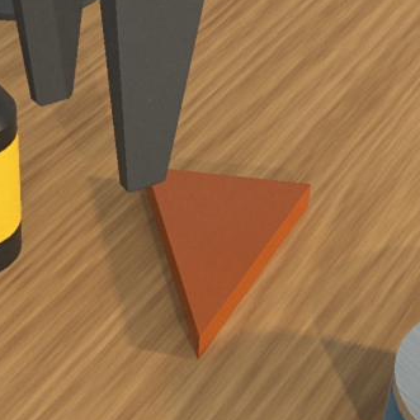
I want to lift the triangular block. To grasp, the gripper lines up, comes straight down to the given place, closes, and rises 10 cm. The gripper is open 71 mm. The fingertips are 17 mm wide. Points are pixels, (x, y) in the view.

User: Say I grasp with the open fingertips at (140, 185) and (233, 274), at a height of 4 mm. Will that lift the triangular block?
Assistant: No
